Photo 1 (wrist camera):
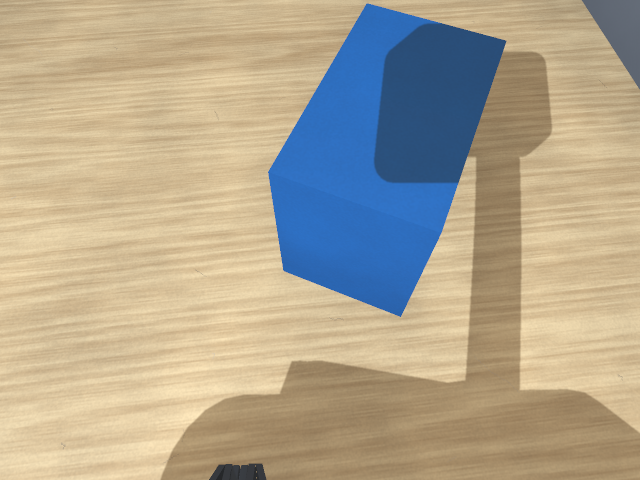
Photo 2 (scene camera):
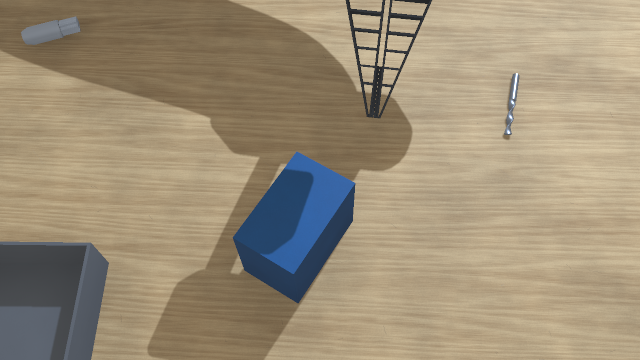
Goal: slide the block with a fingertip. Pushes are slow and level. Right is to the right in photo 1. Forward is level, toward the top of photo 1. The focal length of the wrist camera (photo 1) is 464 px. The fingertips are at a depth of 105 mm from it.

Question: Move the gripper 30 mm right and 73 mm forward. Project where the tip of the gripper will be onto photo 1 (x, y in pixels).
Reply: (361, 204)

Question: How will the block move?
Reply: It slides along with almost no turn.

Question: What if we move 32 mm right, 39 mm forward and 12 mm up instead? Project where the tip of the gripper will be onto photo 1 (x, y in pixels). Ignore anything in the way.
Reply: (376, 297)
